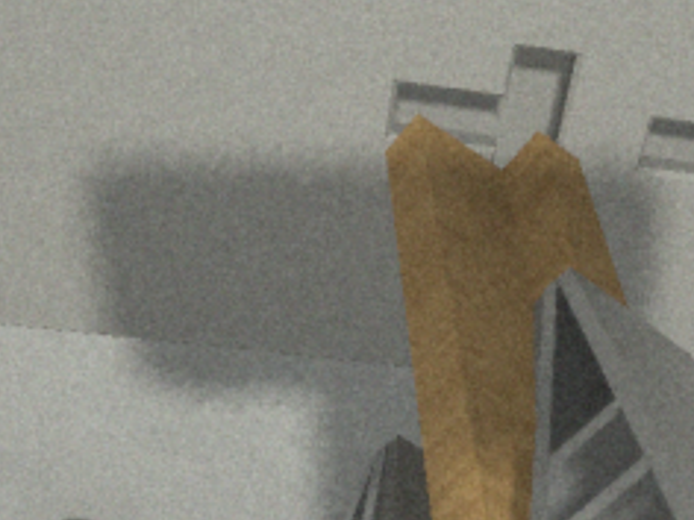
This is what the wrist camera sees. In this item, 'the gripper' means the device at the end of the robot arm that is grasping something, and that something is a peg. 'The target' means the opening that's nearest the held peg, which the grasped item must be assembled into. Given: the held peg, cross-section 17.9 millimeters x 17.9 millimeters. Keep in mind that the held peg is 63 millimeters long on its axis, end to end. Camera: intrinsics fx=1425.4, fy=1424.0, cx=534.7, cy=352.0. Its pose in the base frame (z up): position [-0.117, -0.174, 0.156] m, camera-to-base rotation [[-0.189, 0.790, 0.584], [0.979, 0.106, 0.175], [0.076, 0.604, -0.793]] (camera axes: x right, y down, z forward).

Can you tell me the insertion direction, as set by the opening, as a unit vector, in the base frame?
[0.00, 0.00, -1.00]
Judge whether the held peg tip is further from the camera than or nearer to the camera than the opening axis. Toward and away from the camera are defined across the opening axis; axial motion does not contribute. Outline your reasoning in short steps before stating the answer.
Tip at [465, 174], opening at [478, 122]
Gap along the axis ≈ 1.0 mm
Pushed straight in, it lands at [465, 170]
Its miss has a component of 46.3 px further from the camera
Scale that way ≈ 8.06 px/mm
Offset = 46.3 / 8.06 = 5.7 mm
So: Further
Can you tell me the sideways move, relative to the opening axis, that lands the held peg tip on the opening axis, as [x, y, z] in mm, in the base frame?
[-6.0, 0.4, 0.0]
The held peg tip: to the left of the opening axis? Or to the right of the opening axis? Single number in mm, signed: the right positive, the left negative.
-1.8
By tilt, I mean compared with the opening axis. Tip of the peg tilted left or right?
Left
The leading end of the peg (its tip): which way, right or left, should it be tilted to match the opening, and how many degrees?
Right, 4°
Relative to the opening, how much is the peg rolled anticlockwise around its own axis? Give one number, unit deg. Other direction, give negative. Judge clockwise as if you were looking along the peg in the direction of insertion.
-30
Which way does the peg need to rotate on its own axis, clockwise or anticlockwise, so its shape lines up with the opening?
Anticlockwise
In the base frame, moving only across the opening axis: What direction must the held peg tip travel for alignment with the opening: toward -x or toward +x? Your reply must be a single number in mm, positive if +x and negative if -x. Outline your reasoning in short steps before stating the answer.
Move to the right ≈ 1.8 mm, along [-0.24, 0.97, 0.00]
Move further from the camera ≈ -5.7 mm, along [0.97, 0.24, 0.00]
x: 1.8 × -0.24 + -5.7 × 0.97 = -6.0 mm
So: -6.0
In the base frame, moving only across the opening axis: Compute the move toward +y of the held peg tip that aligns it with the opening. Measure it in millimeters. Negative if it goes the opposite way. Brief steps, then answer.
Move to the right ≈ 1.8 mm, along [-0.24, 0.97, 0.00]
Move further from the camera ≈ -5.7 mm, along [0.97, 0.24, 0.00]
y: 1.8 × 0.97 + -5.7 × 0.24 = 0.4 mm
So: 0.4
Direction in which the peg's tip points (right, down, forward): [-0.15, -0.61, 0.77]
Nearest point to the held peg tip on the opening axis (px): [478, 127]
